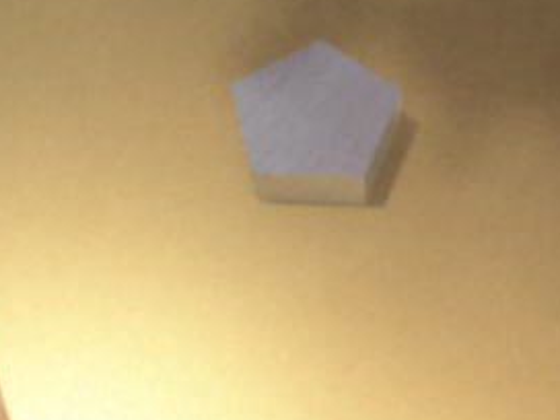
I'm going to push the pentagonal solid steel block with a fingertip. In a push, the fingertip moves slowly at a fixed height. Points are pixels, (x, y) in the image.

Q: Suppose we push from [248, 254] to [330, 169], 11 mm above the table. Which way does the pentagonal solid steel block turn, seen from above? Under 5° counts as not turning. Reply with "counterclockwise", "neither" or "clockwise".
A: counterclockwise
